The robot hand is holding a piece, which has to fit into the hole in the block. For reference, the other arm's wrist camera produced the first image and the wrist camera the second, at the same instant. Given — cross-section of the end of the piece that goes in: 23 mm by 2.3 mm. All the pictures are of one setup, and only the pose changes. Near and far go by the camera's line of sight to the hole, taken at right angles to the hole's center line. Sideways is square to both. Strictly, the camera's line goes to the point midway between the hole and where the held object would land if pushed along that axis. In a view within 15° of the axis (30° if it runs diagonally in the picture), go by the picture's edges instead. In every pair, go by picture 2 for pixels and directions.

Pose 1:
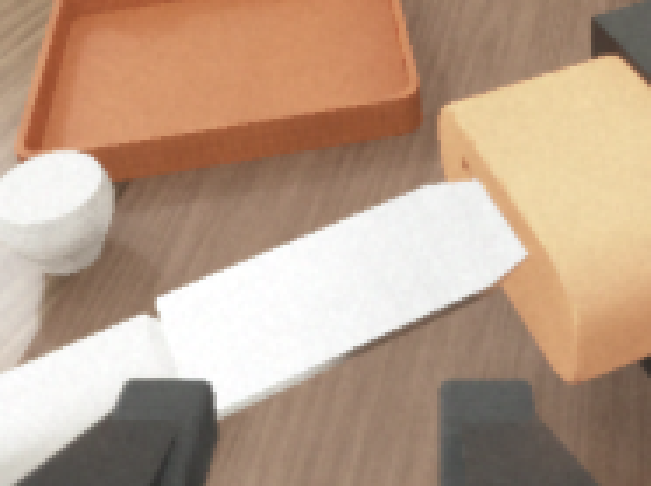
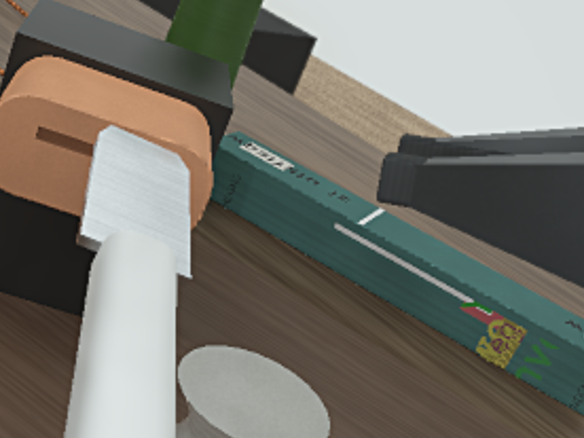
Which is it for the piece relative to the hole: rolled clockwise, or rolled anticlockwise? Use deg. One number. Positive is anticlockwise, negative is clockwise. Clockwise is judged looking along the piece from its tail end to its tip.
-6
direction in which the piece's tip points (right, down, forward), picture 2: [-0.02, -0.50, 0.87]

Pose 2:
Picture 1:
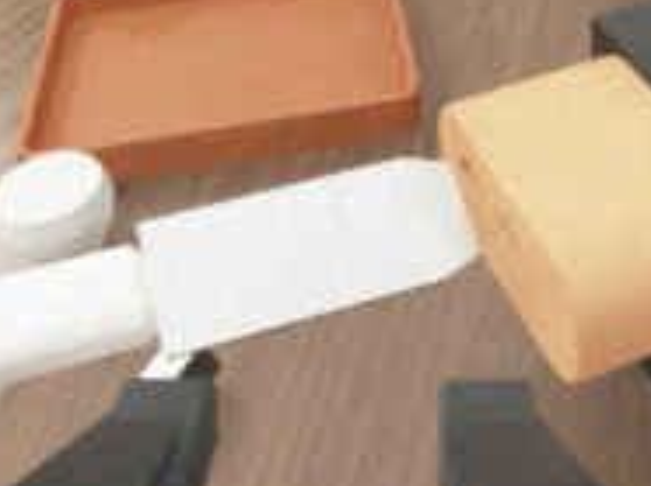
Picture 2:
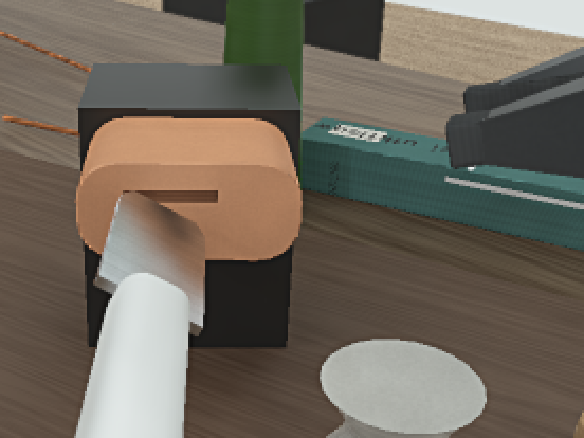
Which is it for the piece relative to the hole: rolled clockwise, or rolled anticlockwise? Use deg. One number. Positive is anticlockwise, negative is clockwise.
-28
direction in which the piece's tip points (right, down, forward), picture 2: [0.01, -0.37, 0.93]

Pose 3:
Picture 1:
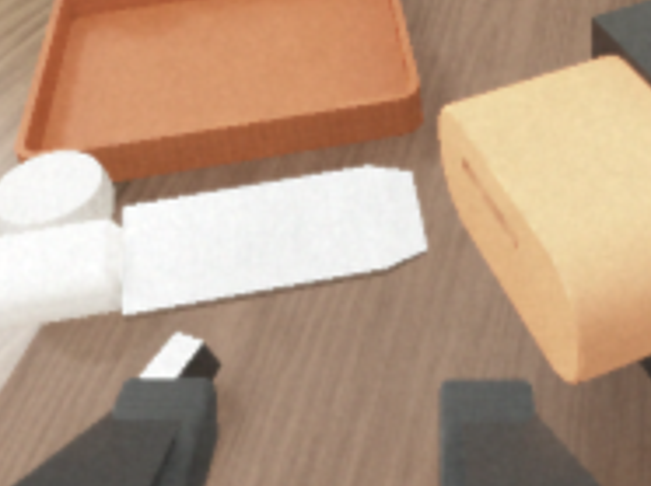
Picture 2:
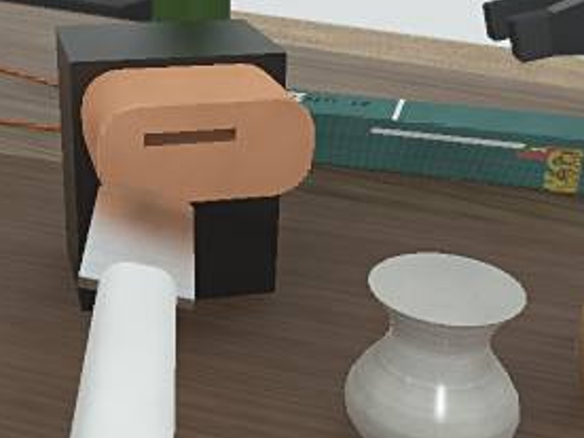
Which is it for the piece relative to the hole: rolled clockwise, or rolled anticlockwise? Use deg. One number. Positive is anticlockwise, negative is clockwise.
-13
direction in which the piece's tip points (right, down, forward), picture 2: [-0.02, -0.40, 0.91]

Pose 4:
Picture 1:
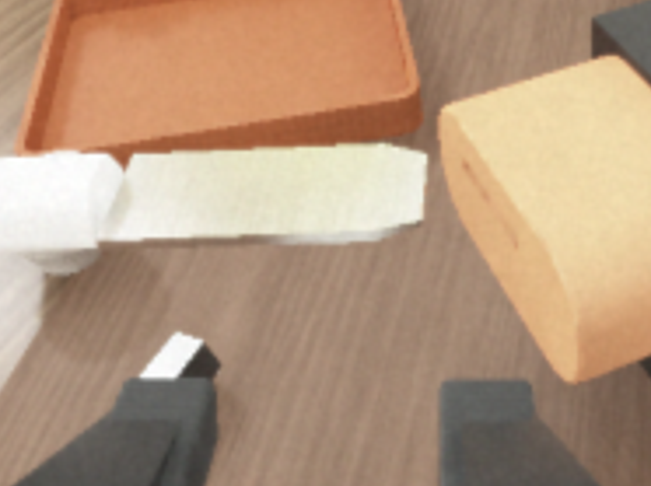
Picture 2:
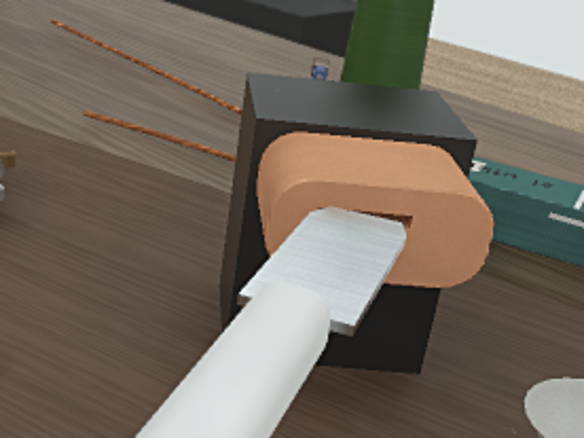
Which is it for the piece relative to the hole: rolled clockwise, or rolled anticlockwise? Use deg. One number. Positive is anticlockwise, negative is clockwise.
2
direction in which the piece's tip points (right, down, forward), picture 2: [0.40, -0.35, 0.85]

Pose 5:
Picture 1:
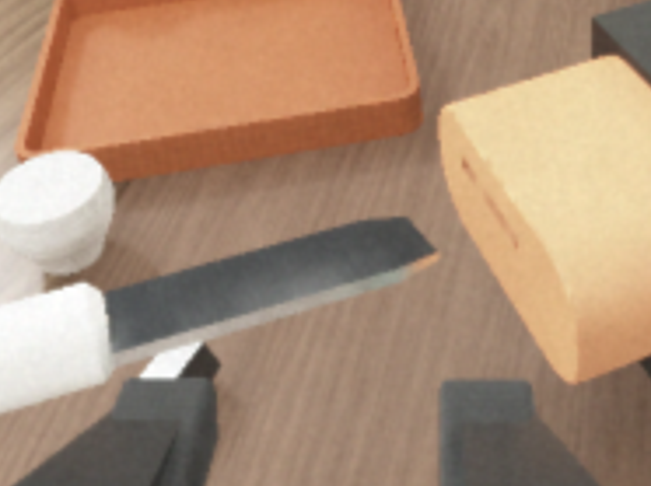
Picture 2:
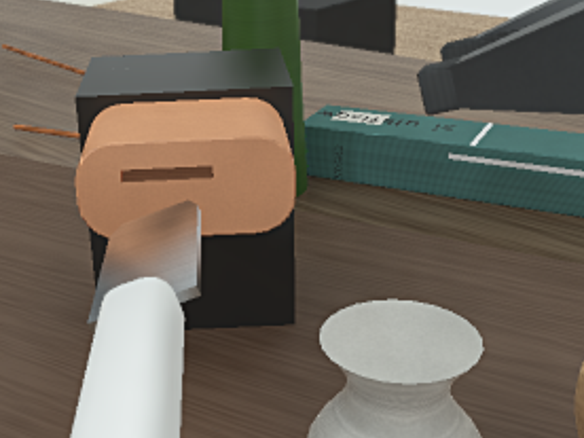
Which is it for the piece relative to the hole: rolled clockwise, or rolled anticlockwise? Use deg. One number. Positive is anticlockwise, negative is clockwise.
18
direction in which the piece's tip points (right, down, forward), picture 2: [0.00, -0.36, 0.93]

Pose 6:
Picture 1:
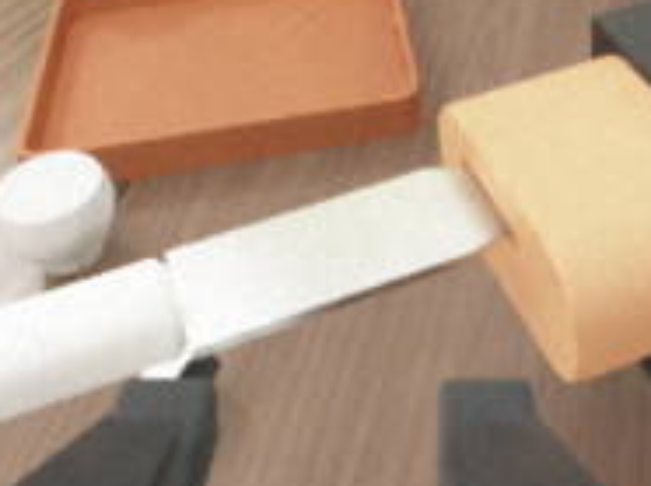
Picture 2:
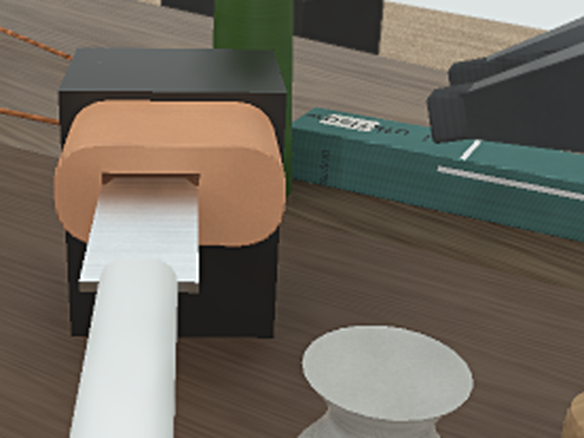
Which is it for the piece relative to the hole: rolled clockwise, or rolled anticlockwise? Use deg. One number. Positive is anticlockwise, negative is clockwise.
0
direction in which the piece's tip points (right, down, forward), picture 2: [-0.01, -0.42, 0.91]
